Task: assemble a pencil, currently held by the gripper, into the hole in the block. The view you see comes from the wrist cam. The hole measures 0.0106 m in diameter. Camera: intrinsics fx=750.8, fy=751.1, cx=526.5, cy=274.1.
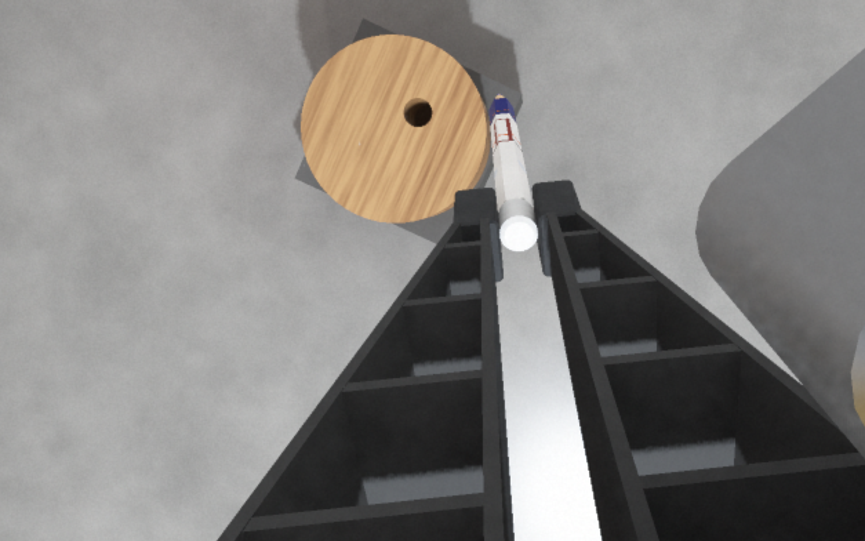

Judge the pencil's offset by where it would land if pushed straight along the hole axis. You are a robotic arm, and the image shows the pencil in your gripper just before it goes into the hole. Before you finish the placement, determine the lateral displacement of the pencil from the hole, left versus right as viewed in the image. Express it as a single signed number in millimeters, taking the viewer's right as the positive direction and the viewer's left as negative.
+30.6 mm

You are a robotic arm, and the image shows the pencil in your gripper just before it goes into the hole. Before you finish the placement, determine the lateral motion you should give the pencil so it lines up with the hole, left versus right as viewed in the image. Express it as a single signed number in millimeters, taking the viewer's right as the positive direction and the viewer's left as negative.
-30.6 mm

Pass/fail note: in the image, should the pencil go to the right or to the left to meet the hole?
To the left

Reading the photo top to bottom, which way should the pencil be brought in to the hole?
Toward the bottom

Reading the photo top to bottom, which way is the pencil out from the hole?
Toward the top

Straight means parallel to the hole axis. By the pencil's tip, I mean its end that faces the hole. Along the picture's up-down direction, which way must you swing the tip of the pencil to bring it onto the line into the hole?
Downward

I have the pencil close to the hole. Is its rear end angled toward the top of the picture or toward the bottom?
Bottom

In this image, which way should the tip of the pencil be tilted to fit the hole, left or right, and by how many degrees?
Right, 4 degrees

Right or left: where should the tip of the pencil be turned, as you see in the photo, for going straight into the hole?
right

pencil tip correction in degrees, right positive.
4
